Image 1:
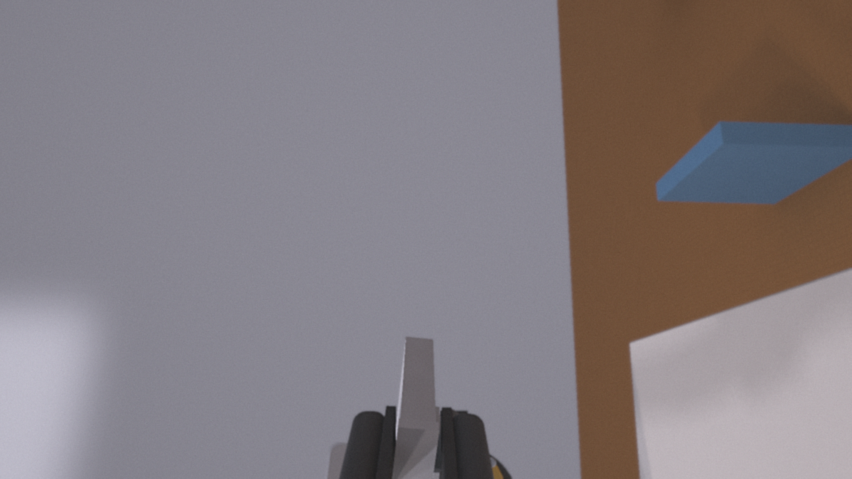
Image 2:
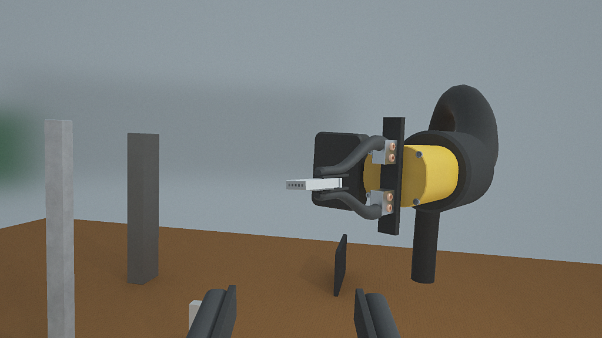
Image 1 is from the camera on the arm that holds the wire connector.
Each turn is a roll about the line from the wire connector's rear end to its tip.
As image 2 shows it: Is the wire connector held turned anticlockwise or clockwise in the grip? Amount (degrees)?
5° anticlockwise
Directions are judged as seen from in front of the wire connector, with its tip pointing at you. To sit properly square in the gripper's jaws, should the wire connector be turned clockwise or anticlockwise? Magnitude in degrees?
5° clockwise
